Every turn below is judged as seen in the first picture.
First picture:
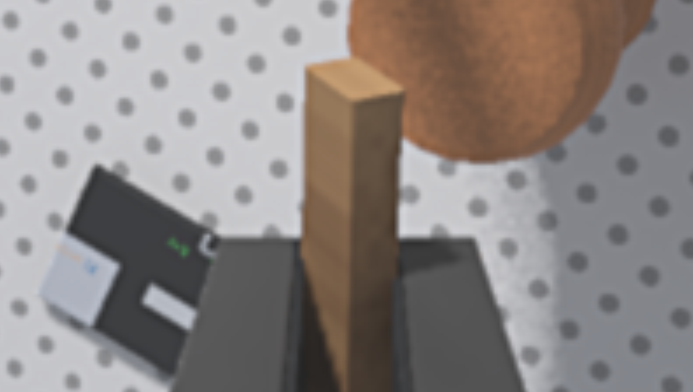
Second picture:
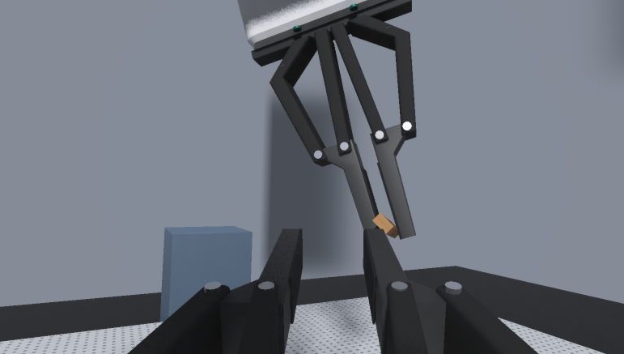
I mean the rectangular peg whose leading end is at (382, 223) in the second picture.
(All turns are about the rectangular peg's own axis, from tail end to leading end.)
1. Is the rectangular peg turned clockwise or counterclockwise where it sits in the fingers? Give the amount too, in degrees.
Counterclockwise, 29°
